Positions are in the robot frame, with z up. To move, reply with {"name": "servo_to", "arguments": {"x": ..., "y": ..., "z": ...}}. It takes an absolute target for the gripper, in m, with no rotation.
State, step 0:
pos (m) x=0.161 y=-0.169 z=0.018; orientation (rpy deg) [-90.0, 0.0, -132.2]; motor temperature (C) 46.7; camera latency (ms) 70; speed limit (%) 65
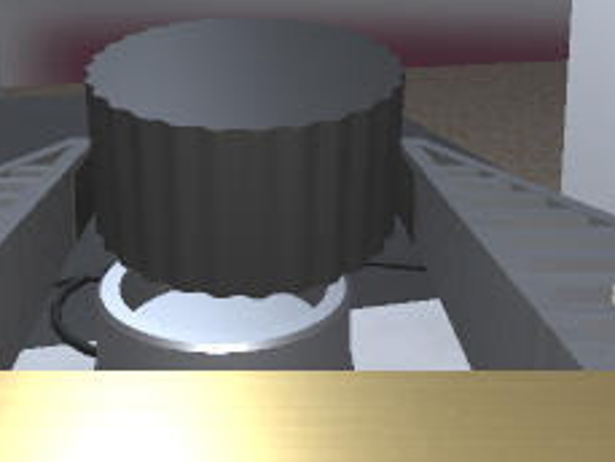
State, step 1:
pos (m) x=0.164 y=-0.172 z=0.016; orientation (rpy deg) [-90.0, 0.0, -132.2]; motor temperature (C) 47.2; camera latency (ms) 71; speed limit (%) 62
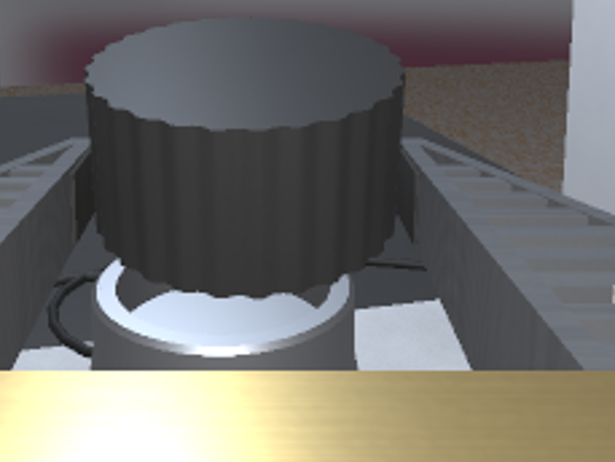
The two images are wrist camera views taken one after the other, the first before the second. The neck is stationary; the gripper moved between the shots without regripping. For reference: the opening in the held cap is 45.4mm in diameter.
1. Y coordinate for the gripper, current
-0.172 m

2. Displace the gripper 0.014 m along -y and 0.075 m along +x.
{"name": "servo_to", "arguments": {"x": 0.239, "y": -0.186, "z": 0.016}}

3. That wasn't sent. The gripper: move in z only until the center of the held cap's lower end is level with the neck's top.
{"name": "servo_to", "arguments": {"x": 0.164, "y": -0.172, "z": 0.002}}
